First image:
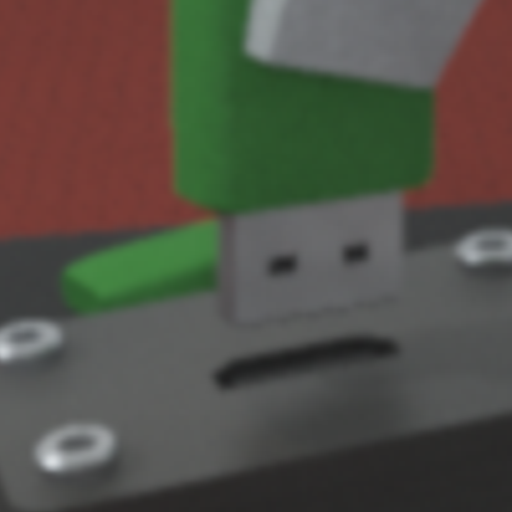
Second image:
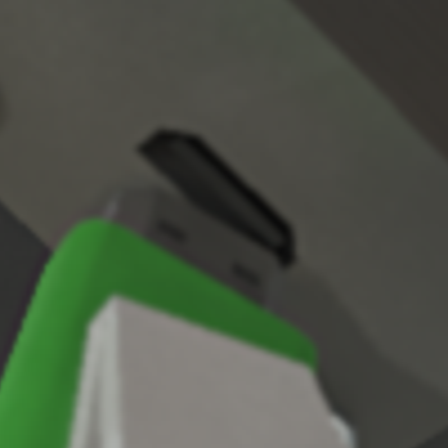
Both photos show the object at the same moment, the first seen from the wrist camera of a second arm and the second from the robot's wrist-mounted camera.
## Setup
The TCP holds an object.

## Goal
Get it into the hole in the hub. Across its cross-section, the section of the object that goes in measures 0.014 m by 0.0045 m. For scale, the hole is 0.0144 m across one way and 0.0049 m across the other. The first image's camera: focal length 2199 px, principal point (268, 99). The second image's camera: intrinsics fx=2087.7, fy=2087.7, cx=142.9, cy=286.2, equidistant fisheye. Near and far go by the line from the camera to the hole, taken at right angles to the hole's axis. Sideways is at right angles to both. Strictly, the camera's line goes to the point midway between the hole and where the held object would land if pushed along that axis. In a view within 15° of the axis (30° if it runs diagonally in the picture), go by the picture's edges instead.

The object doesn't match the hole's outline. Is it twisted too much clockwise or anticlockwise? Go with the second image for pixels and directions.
anticlockwise
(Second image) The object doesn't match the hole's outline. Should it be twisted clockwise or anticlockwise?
clockwise
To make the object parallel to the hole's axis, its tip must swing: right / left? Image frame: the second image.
right
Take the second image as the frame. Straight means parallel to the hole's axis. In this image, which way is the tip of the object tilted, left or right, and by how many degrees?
Left, 7.2 degrees
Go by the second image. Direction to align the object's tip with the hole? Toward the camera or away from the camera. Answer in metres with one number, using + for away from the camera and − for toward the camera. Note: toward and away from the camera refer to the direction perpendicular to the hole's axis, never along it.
-0.001
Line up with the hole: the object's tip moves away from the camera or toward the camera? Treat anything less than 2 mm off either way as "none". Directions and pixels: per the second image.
none
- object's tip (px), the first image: (305, 306)
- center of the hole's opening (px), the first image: (303, 359)
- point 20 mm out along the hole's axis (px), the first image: (282, 110)
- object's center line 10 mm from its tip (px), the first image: (305, 176)
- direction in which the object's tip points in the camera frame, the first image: [0.00, 0.98, 0.22]
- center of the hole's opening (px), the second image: (224, 198)
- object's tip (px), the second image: (202, 239)
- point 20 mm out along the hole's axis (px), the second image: (139, 357)
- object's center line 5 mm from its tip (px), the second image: (191, 280)
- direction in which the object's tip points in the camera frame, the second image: [0.18, -0.58, 0.79]
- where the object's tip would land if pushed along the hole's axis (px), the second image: (220, 205)
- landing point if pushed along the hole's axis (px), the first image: (309, 362)
